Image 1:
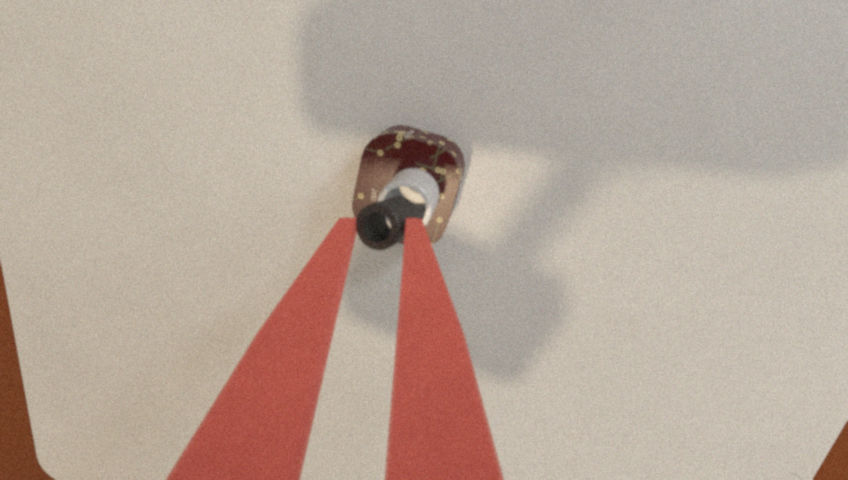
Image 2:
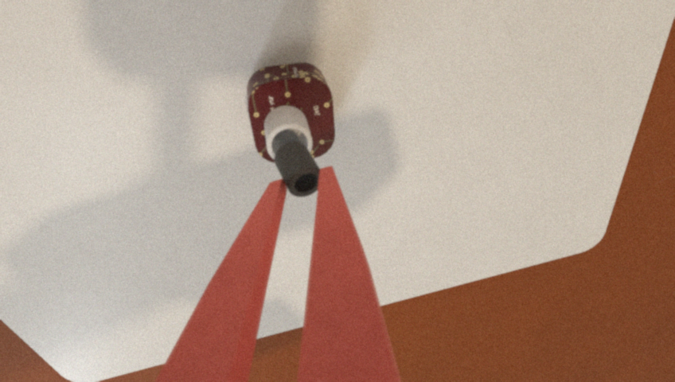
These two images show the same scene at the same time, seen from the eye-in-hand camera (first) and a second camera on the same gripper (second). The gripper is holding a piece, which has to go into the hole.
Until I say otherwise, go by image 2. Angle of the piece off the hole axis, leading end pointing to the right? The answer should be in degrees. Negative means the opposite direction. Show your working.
Leading end at (291, 156)
10 mm back along its center line: (300, 173)
If it were straight, that would be at (294, 171)
The difference has a component of 5.8 px to the right
At about 2.94 px/mm, that's 5.8 / 2.94 = 2.0 mm
Its rear end leans asin(2.0 / 10) = 12° that way, so its leading end points to the left
Answer: -12
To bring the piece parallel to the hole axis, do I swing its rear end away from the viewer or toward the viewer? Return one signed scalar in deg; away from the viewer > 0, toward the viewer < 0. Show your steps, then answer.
Leading end at (291, 156)
10 mm back along its center line: (300, 173)
If it were straight, that would be at (294, 171)
The difference has a component of 3.0 px away from the viewer
At about 2.43 px/mm, that's 3.0 / 2.43 = 1.2 mm
Its rear end leans asin(1.2 / 10) = 7° that way, so its leading end points toward the viewer
Answer: -7
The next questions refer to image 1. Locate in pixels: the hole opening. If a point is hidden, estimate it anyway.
(403, 208)
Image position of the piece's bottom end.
(398, 217)
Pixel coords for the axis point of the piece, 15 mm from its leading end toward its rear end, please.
(377, 226)
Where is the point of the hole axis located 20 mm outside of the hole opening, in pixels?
(388, 231)
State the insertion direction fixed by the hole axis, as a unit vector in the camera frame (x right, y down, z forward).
[0.17, -0.37, 0.91]
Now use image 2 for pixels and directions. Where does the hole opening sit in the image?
(289, 145)
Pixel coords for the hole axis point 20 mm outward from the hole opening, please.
(296, 174)
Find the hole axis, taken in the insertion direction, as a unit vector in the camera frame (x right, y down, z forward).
[-0.19, -0.58, 0.79]
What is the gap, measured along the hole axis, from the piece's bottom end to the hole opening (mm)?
8.3 mm
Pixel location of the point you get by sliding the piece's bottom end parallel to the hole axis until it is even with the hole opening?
(289, 145)
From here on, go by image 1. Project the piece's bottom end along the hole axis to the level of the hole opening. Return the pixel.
(404, 208)
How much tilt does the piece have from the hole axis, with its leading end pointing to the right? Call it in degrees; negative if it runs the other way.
10
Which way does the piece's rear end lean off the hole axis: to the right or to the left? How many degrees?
Left, 10 degrees
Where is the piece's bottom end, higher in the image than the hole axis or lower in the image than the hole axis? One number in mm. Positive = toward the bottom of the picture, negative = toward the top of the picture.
0.1
